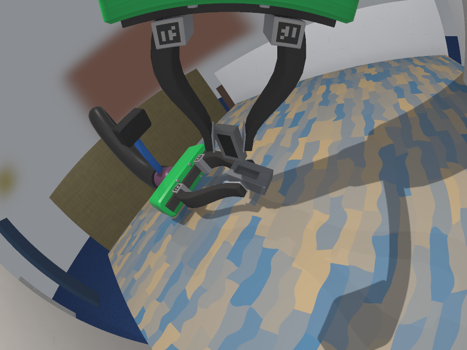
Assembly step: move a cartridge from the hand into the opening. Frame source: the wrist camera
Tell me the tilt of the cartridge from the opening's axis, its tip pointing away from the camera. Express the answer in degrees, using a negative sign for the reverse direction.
-5
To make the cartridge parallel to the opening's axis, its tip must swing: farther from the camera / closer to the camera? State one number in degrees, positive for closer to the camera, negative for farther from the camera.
-5
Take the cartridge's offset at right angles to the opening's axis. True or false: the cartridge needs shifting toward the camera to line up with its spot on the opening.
True
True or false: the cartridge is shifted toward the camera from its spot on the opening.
False
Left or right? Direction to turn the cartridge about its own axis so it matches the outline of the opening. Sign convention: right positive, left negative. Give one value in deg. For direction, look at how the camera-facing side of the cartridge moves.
2
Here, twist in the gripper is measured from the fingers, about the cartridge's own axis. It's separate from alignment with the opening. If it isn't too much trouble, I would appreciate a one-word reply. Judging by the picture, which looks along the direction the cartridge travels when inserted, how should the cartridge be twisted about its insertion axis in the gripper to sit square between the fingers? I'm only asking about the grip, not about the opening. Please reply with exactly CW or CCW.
CCW
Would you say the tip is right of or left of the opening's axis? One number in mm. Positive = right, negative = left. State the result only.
-10.1
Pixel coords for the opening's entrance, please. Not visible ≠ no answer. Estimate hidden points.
x=247, y=171
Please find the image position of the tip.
x=235, y=157
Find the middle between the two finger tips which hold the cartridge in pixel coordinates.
x=228, y=145
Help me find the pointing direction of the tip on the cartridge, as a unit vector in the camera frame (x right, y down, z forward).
[0.26, 0.61, 0.75]
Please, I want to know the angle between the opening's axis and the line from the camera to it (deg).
35
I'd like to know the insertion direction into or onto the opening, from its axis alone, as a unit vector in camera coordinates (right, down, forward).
[0.11, 0.56, 0.82]
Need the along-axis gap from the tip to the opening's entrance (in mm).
10.9
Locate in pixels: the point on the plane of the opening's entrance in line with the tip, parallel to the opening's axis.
x=236, y=163
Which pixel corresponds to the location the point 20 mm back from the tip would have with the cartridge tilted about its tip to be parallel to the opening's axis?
x=233, y=143
